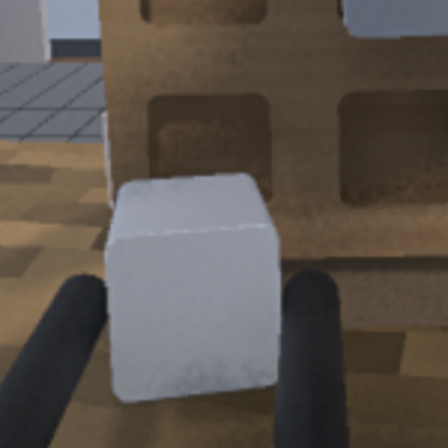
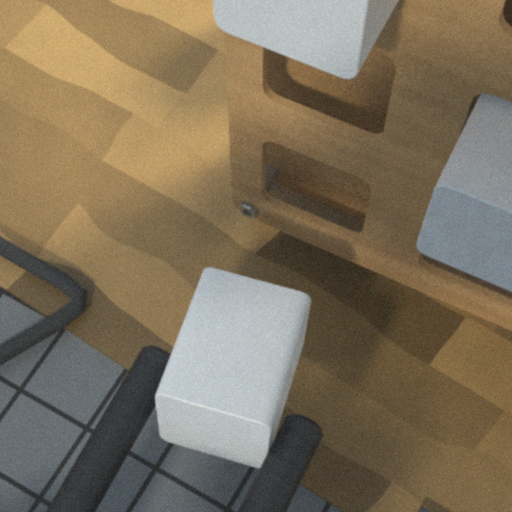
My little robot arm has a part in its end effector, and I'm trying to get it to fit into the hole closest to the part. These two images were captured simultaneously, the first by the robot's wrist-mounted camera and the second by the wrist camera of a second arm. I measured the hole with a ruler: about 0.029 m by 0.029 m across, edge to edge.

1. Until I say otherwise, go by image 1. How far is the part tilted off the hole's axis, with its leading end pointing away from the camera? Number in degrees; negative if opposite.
10
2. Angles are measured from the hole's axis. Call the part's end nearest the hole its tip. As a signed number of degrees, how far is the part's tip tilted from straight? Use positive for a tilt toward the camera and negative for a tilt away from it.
-10°
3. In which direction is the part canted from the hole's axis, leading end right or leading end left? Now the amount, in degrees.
left, 7 degrees
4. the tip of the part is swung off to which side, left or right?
left
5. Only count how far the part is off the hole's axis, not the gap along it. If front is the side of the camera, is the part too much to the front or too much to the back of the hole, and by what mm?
Too much to the back, 7.3 mm.
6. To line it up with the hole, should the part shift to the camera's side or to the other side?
the camera's side
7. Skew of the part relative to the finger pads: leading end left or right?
left
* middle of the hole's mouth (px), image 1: [210, 153]
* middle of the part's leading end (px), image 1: [190, 243]
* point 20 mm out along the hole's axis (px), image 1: [198, 184]
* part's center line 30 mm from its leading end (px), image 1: [195, 301]
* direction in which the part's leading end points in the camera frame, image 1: [-0.18, -0.10, 0.98]
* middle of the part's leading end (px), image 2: [255, 308]
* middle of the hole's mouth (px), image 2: [313, 191]
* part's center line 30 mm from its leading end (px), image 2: [218, 414]
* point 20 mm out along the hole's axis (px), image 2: [278, 255]
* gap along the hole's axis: 32.2 mm
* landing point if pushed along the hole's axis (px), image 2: [310, 206]
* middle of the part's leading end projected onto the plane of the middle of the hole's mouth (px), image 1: [209, 184]
